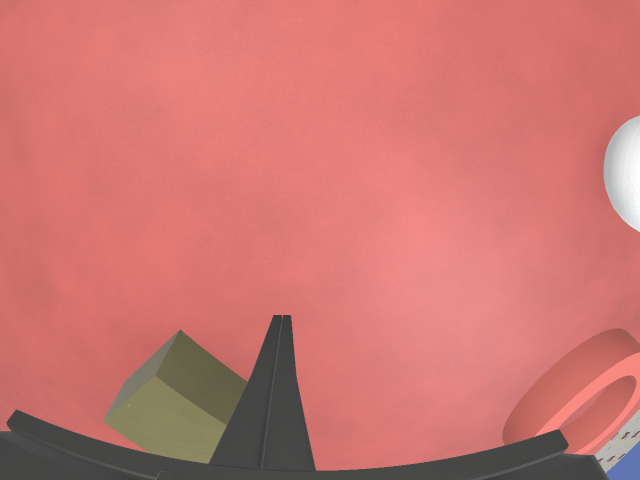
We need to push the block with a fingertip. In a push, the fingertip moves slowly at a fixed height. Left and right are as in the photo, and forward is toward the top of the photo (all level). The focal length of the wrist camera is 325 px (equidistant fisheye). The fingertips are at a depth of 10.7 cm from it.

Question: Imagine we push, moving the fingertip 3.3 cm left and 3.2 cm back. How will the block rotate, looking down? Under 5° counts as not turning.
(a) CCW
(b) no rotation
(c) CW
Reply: b

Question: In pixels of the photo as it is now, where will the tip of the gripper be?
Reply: [209, 390]

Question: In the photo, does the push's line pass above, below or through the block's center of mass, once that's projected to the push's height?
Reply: Through it

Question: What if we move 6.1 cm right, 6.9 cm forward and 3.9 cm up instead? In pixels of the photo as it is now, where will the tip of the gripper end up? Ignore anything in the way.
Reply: [575, 136]

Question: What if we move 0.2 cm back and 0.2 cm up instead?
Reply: [283, 340]
